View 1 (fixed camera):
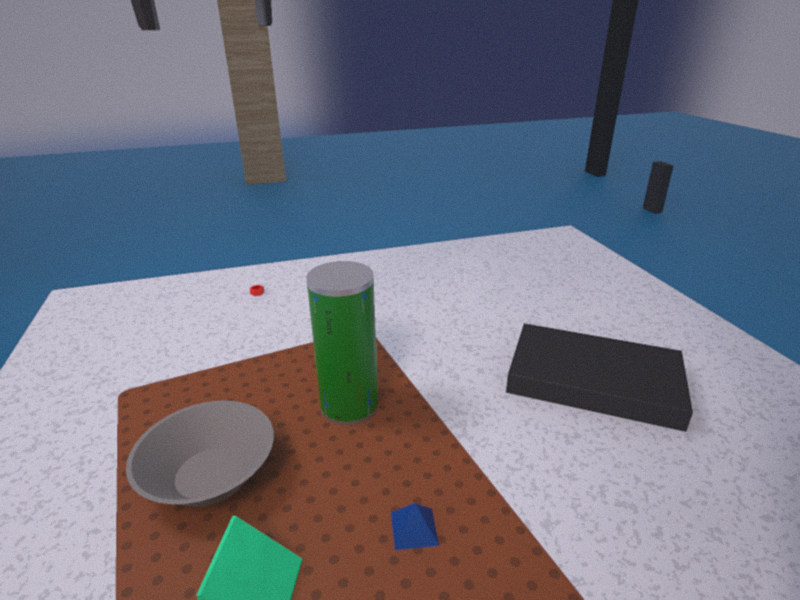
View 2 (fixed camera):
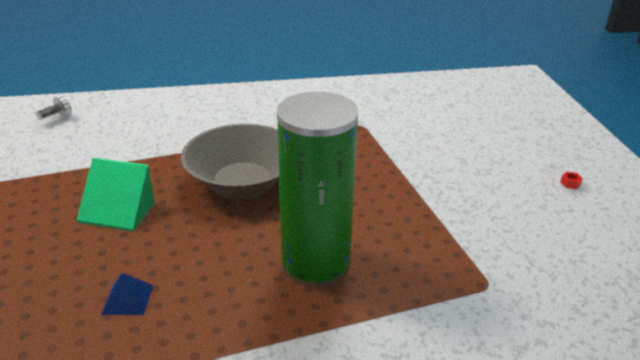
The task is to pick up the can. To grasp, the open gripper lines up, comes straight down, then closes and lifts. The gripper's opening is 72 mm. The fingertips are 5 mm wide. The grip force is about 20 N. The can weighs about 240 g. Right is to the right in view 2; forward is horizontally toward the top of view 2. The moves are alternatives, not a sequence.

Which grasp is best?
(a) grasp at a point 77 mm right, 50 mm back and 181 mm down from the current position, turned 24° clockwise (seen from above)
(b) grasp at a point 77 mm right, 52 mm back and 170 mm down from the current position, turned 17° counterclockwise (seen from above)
(a)
